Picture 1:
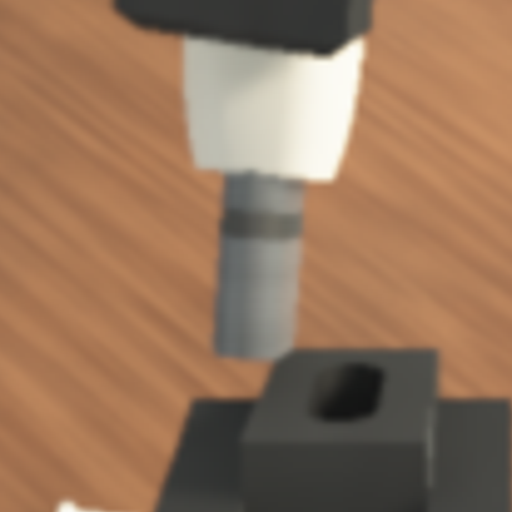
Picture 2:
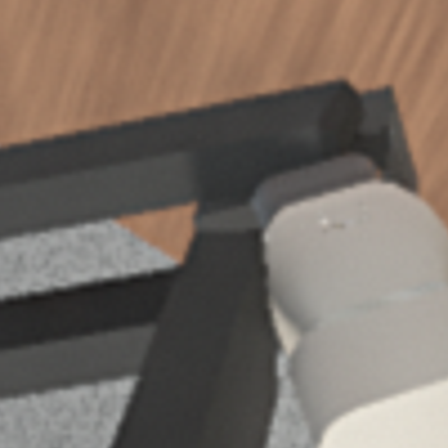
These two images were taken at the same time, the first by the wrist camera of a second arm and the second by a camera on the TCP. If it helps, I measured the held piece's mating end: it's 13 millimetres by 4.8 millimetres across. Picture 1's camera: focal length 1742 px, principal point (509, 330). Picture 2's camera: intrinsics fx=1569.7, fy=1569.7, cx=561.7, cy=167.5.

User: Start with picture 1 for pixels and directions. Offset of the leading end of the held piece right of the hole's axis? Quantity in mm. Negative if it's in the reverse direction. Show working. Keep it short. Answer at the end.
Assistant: Tip at (253, 351), hole at (347, 391)
Gap along the axis ≈ 2.1 mm
Pushed straight in, it lands at (254, 378)
Its miss has a component of 91.6 px left
Scale that way ≈ 13.43 px/mm
Offset = 91.6 / 13.43 = 6.8 mm
Answer: -6.8
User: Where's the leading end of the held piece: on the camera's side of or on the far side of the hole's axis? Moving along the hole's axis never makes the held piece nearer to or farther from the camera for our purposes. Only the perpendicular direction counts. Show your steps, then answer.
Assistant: Picture 1: tip at (253, 351), hole at (347, 391)
Picture 2: tip at (315, 186), hole at (306, 249)
Let g be the gap along the axis, d the offset away from picture 1's camera, and s the offset to the right in picture 1
s ≈ -6.8 mm
In picture 1 it looks 3.2 mm out along the axis: 0.94 g + 0.33 d + 0.01 s = 3.2
In picture 2 it looks -0.2 mm across the axis (right is positive): 0.85 d + 0.53 s = -0.2
Solving: g = 2.1 mm, d = 4.0 mm
Answer: far side
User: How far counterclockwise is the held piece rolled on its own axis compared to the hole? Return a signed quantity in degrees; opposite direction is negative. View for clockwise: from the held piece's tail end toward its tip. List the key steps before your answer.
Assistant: Across its tip, its midline runs from (223, 349) to (283, 354)
Matched to the hole, that would run from (223, 349) to (284, 354)
So it's rolled about 2° clockwise
Answer: -2
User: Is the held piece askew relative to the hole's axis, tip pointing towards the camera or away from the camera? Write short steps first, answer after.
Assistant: If it were straight, the held piece would be seen about 72° from end-on
It's seen about 84° from end-on
Its tail end leans 84 - 72 = 12° away from the camera, so its tip points towards the camera
Answer: towards
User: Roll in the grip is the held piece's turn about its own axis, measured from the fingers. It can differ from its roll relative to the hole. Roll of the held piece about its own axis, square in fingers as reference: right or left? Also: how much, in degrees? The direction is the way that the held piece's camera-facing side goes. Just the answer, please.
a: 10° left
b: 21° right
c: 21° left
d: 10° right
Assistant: d
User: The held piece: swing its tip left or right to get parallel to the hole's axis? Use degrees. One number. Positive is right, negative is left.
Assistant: 6
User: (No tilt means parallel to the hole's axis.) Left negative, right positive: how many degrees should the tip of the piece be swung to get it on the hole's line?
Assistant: 6°
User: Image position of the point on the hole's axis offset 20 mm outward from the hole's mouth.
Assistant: (339, 124)
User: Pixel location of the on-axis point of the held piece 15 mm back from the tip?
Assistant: (267, 152)
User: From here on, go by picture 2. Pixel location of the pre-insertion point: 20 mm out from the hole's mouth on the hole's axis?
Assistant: (292, 330)
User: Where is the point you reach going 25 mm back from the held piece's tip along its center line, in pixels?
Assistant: (365, 286)
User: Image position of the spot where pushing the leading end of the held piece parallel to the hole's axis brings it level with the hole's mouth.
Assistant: (316, 179)
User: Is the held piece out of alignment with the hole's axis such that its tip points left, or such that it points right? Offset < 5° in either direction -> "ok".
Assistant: left
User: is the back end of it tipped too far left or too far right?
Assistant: right
